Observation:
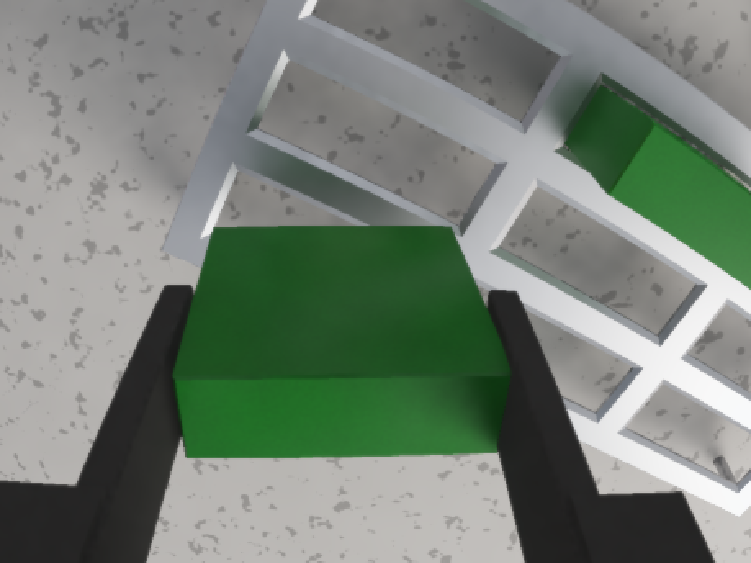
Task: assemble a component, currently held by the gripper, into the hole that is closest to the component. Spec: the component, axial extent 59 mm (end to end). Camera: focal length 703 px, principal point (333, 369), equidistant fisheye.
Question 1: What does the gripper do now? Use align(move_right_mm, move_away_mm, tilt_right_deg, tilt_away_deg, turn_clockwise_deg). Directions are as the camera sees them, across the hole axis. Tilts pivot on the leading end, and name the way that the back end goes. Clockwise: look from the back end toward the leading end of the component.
align(-2.9, 5.6, -6, -1, 25)

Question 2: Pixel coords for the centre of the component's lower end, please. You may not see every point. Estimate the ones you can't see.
(332, 259)

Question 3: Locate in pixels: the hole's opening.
(322, 249)

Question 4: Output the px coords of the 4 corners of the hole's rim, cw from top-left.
(237, 172), (435, 265), (400, 322), (209, 235)

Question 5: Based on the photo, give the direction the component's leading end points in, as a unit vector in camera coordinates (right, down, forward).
[-0.03, -0.58, 0.81]

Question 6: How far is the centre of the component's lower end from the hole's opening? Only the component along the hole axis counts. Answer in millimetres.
16.9 mm

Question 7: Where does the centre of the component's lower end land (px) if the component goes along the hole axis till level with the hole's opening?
(337, 232)
